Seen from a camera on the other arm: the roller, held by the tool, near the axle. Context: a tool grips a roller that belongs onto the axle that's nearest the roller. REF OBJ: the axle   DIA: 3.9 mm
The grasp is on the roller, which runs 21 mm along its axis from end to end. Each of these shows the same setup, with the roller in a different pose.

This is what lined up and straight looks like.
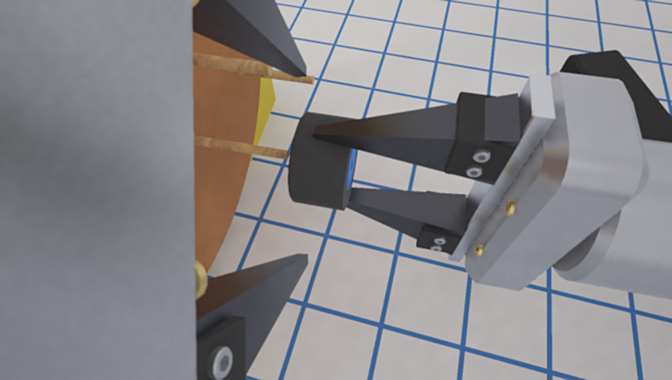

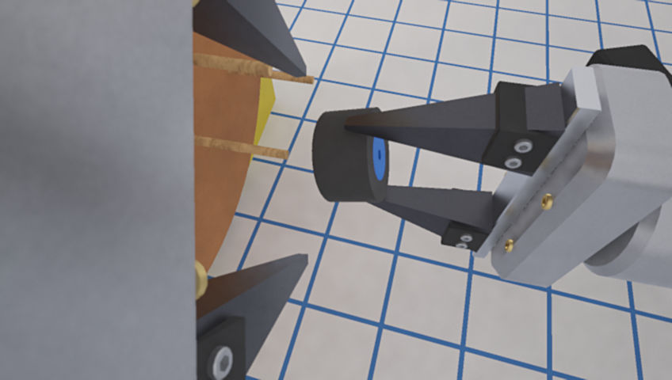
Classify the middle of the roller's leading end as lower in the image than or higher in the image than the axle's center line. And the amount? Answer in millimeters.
2 mm higher
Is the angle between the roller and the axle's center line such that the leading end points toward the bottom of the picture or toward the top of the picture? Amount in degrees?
11° down
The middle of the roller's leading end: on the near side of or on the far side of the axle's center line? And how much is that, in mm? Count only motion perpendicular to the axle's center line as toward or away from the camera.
3 mm to the far side
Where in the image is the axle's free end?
(287, 155)
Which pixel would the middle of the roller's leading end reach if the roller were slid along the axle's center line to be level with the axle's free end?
(290, 150)
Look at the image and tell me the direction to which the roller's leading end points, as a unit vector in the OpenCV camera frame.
[-0.94, 0.01, 0.34]
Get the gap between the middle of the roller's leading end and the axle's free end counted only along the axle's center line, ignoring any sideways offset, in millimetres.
16

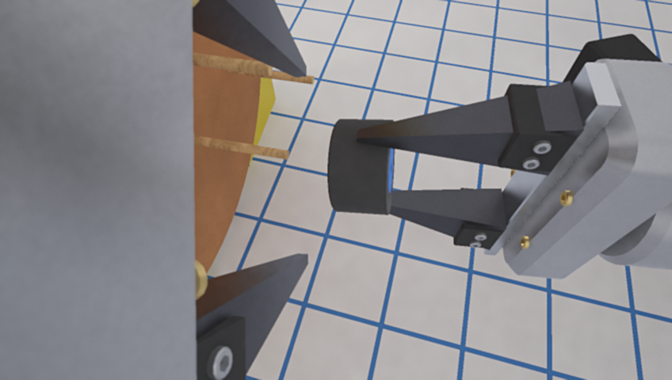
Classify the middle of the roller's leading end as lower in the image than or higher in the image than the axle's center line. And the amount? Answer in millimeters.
1 mm lower
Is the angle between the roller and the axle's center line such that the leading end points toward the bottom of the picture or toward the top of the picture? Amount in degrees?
7° down
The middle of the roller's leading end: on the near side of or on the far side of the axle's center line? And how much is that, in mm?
1 mm to the near side
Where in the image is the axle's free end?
(287, 155)
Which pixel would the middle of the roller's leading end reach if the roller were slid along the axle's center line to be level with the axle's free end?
(286, 157)
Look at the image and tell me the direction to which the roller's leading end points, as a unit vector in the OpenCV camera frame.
[-0.98, -0.05, 0.21]
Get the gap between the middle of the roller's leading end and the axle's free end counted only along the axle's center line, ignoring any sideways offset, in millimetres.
21

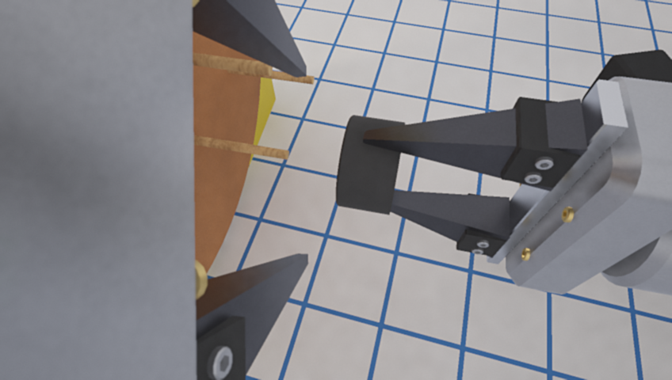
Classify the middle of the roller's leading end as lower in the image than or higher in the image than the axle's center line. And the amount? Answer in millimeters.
1 mm higher
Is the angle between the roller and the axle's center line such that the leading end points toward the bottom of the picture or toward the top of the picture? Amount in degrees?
0°
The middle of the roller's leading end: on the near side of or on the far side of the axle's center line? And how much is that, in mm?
1 mm to the far side
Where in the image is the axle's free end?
(287, 155)
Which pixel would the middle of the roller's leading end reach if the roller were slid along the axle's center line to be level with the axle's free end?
(288, 151)
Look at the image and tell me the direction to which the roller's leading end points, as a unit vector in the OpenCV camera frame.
[-0.98, -0.17, 0.12]
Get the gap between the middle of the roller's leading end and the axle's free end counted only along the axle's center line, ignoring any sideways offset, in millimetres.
23

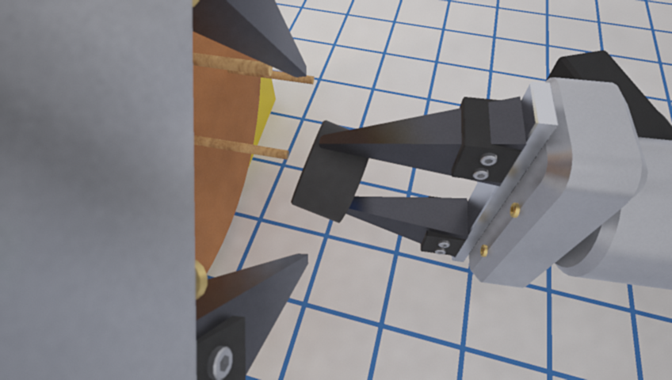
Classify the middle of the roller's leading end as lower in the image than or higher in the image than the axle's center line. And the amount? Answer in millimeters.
1 mm lower
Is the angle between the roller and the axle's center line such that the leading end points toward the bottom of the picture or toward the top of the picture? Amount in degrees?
13° up
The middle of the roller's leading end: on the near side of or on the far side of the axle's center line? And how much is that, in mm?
1 mm to the far side
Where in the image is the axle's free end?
(287, 155)
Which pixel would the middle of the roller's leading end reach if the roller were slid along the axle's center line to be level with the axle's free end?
(287, 158)
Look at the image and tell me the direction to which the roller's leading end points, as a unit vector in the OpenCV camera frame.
[-0.93, -0.37, -0.07]
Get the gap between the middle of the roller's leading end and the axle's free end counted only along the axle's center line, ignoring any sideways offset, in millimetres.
8
